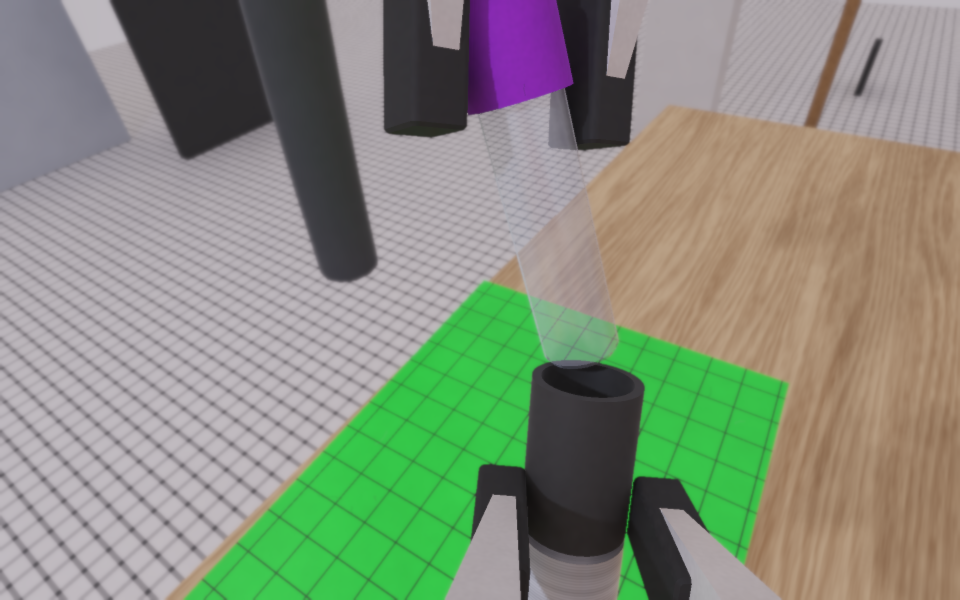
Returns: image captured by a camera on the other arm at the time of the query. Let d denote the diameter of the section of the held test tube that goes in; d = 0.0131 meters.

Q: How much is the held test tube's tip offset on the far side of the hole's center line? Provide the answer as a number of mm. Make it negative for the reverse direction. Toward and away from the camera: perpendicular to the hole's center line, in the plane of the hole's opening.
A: 8

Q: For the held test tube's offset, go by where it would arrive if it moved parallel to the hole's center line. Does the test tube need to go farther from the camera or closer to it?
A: Closer to the camera, by 8 mm.

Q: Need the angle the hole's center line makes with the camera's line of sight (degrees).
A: 69.4°

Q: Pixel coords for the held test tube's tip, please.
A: (581, 350)

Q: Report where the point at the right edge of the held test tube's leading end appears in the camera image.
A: (615, 345)

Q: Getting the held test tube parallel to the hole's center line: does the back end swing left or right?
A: right

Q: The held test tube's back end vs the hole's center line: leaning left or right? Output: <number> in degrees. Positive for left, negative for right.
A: 16.7

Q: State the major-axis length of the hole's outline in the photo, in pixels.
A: 94 px

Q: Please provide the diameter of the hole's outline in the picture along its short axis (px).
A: 33 px

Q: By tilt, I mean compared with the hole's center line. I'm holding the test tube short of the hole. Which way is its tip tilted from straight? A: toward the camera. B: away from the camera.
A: B

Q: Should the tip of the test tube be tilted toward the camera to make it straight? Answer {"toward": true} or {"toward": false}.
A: {"toward": true}

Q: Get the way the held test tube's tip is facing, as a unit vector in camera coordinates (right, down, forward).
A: [0.28, 0.88, 0.37]

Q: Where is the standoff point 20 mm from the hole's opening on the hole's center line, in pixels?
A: (600, 256)
